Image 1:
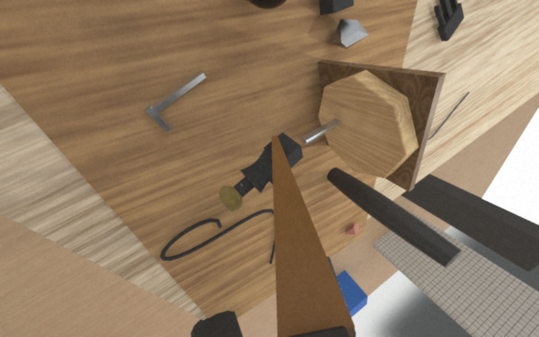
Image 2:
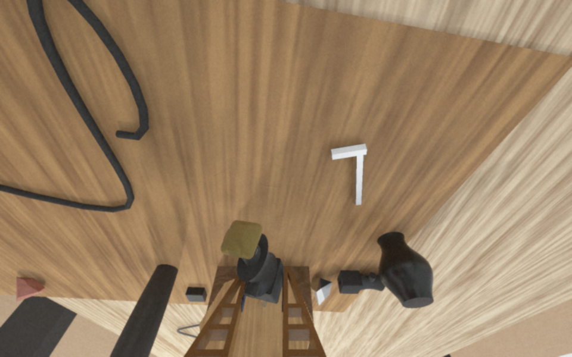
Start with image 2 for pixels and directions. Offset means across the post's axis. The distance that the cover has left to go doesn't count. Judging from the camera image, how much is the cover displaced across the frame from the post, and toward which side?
6.2 mm toward the right
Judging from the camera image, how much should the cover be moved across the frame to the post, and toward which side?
6.2 mm toward the left
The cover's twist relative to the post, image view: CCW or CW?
CW
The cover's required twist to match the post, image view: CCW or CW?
CCW
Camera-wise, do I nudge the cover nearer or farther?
farther
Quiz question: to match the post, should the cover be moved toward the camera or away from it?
Away from it
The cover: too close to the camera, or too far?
Too close
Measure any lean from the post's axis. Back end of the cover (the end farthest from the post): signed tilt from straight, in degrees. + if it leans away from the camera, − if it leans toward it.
-3°
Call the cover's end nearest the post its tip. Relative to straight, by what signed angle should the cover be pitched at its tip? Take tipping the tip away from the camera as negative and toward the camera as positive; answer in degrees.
+3°
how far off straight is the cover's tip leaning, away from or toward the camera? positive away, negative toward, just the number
+3°
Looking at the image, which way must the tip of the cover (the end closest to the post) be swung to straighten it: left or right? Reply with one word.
left
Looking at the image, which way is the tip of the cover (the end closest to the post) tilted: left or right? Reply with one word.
right
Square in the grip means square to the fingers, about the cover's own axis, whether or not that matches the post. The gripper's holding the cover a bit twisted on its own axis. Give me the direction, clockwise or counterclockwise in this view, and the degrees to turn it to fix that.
Counterclockwise, 15°
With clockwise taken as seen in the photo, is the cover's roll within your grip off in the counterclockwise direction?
No
